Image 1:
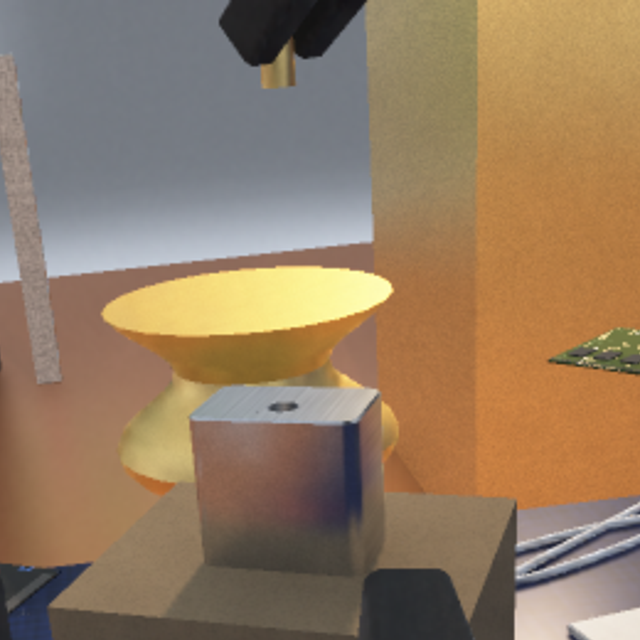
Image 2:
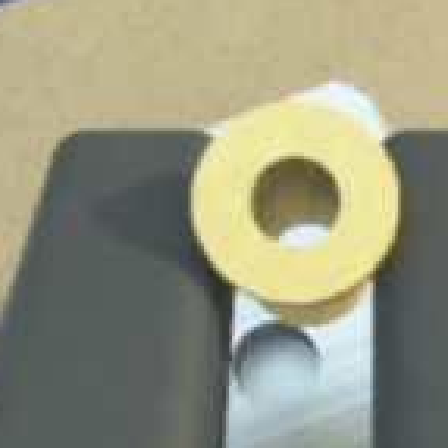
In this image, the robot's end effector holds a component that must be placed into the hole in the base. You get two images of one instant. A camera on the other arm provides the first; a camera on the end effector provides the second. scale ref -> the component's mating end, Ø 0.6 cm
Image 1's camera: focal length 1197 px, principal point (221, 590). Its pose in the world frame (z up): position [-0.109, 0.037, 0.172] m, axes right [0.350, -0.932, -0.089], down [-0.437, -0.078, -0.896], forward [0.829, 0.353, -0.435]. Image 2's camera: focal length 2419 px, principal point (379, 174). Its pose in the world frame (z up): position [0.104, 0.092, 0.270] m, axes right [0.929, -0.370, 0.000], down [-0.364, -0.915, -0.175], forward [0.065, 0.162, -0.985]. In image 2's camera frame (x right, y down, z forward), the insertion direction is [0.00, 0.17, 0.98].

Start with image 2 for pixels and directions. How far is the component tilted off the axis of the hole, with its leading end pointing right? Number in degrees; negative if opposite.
0
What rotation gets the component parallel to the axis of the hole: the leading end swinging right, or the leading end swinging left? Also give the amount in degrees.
0°
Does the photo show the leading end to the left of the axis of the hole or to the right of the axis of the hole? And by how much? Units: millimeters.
4 mm right
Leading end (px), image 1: (279, 86)
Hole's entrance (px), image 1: (283, 406)
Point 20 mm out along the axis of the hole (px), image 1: (275, 303)
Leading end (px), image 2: (308, 263)
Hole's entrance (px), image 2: (275, 364)
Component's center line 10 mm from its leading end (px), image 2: (301, 231)
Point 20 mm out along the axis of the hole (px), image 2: (262, 333)
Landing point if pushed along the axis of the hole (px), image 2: (331, 375)
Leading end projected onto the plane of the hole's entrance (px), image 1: (299, 401)
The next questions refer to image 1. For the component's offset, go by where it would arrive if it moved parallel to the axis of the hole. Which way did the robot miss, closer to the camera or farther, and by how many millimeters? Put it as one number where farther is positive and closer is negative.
+2 mm
